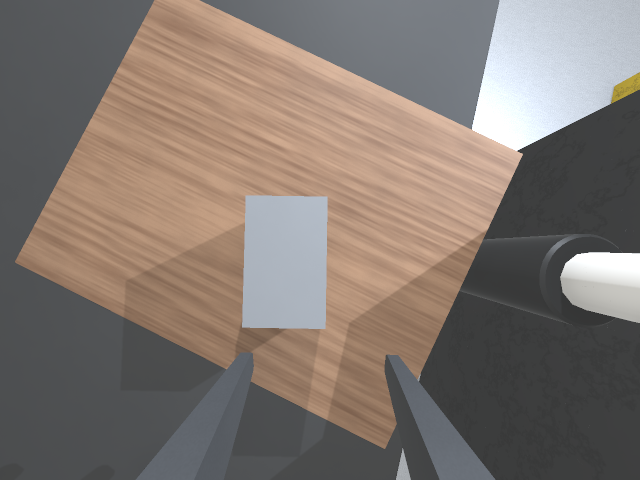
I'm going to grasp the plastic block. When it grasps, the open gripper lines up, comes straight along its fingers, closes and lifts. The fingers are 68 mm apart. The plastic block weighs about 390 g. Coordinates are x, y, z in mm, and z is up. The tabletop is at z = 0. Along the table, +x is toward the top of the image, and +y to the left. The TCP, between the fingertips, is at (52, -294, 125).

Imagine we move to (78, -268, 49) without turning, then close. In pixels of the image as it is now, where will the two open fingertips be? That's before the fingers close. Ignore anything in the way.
(247, 285) and (329, 286)

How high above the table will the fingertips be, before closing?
49 mm

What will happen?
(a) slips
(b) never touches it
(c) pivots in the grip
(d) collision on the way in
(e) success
e

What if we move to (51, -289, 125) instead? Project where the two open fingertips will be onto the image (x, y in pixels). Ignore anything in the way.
(242, 361) and (374, 363)

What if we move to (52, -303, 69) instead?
(285, 325) and (377, 326)
